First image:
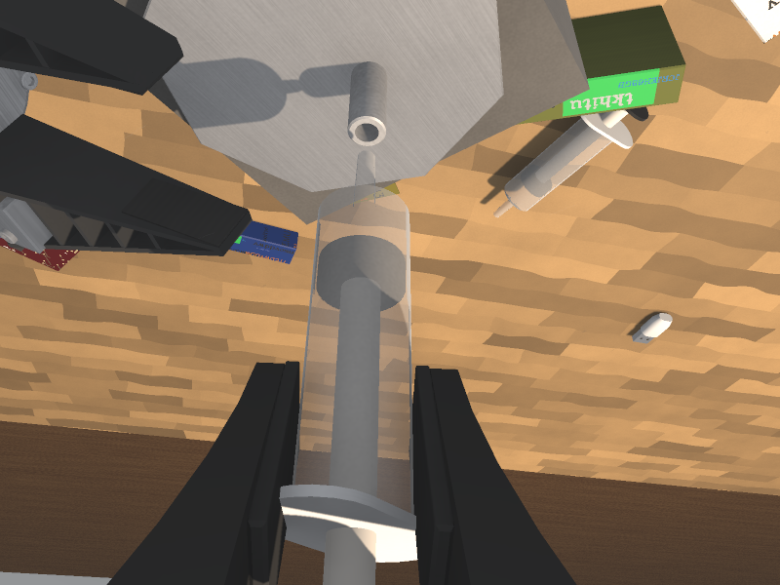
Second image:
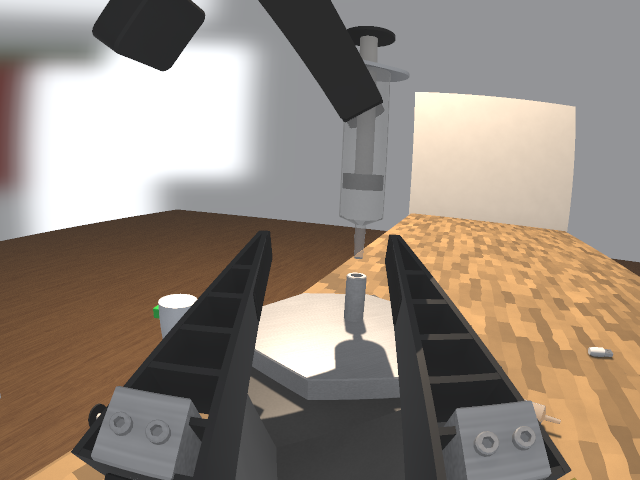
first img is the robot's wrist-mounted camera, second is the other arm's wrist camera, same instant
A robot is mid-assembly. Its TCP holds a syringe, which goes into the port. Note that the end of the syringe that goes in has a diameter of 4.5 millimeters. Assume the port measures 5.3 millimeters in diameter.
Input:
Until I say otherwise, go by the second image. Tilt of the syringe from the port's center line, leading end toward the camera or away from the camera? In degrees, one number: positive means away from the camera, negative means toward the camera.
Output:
0.0

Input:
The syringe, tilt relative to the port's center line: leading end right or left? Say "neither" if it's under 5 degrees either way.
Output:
neither

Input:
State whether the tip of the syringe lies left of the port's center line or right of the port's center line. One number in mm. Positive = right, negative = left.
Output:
0.1

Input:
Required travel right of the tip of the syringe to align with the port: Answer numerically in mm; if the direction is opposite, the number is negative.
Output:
-0.1
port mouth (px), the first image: [366, 132]
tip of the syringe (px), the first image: [366, 156]
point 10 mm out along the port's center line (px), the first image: [365, 164]
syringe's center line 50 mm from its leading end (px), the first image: [358, 363]
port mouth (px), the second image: [356, 275]
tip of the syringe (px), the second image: [358, 258]
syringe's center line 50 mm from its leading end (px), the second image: [365, 135]
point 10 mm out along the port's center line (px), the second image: [358, 252]
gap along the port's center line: 7.4 mm
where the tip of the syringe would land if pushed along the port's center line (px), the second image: [357, 275]
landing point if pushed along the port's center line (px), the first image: [367, 133]

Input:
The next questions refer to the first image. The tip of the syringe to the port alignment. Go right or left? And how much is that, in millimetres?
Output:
left, 0.1 mm
